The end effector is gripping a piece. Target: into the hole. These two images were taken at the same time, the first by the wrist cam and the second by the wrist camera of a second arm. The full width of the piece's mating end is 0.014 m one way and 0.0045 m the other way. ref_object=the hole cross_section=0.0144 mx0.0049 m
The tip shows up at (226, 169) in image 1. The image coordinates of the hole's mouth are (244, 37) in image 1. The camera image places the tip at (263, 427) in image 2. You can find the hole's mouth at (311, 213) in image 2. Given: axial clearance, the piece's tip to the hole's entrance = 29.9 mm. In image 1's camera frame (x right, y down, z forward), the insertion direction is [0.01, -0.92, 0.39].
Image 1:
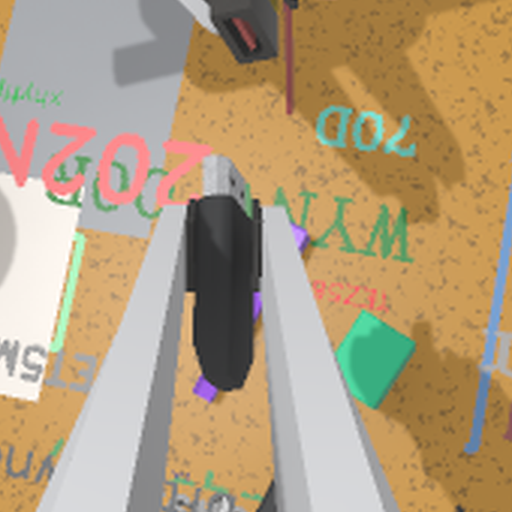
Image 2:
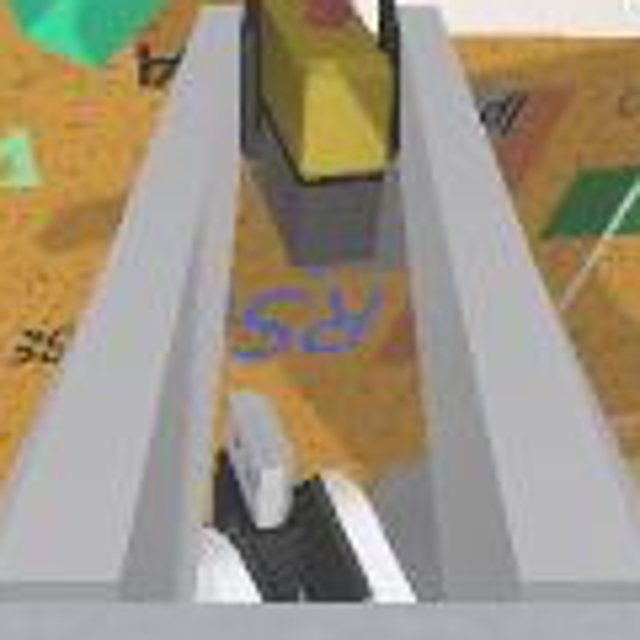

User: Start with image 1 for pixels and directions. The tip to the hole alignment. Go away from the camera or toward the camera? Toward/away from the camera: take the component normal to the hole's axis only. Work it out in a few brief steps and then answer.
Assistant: Image 1: tip at (226, 169), hole at (244, 37)
Image 2: tip at (263, 427), hole at (311, 213)
Let g be the gap along the axis, d the offset away from image 1's camera, and s the offset to the right in image 1
s ≈ -3.3 mm
In image 1 it looks 25.5 mm out along the axis: 0.83 g + 0.56 d + 0.01 s = 25.5
In image 2 it looks 25.1 mm out along the axis: 0.82 g - 0.45 d - 0.35 s = 25.1
Solving: g = 29.9 mm, d = 1.3 mm
=> Toward

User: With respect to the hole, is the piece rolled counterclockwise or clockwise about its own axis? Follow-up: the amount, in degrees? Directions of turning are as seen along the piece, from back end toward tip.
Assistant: 2° clockwise

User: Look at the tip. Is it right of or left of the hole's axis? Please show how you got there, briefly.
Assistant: Tip at (226, 169), hole at (244, 37)
Gap along the axis ≈ 29.9 mm
Pushed straight in, it lands at (228, 41)
Its miss has a component of 16.1 px left
Scale that way ≈ 4.82 px/mm
Offset = 16.1 / 4.82 = 3.3 mm
=> Left

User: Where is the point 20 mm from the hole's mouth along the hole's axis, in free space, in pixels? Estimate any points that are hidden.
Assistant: (244, 122)

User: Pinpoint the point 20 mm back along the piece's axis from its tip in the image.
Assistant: (225, 264)

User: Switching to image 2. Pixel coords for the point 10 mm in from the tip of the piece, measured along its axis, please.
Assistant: (259, 492)

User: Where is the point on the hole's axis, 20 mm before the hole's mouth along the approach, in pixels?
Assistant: (300, 359)

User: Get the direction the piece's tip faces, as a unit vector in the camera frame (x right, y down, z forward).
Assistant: [0.07, -0.87, -0.49]

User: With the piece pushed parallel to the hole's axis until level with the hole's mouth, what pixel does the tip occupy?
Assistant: (278, 215)

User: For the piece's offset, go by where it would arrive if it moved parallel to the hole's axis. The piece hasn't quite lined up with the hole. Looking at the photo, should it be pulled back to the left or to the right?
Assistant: It should be pulled back to the right.

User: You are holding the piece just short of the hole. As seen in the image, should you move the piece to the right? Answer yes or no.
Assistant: Yes
